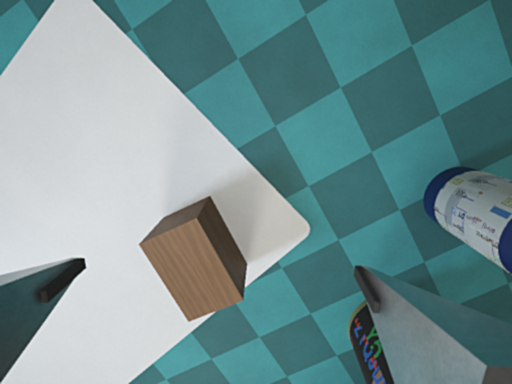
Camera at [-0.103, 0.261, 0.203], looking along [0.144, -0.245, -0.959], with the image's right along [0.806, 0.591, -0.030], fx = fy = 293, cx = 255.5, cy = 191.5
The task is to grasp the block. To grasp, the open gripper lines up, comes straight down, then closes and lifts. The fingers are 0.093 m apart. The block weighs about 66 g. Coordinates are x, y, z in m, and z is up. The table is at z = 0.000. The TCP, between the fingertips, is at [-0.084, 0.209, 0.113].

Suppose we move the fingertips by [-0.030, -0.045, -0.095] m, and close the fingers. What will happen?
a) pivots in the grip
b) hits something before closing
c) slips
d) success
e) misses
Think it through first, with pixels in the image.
Open fingertips: [100, 214] and [235, 217]
Their height above the table: 0.018 m
Way in: clear.
The fingers overlap it by 0.027 m from their tips.
They meet a corner or a slope.
That's too steep for friction to hold.
Answer: c

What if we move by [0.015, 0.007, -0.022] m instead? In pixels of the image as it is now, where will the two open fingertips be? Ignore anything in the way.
[155, 242] and [377, 248]

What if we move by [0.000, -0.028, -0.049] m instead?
[116, 252] and [290, 257]

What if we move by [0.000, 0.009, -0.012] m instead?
[115, 229] and [361, 235]

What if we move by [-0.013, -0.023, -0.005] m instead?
[36, 279] and [281, 287]

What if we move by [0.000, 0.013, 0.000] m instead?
[103, 235] and [380, 242]

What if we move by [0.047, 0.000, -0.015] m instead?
[206, 304] and [429, 311]

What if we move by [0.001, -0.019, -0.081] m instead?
[149, 218] and [296, 221]

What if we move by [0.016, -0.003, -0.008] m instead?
[131, 279] and [372, 286]
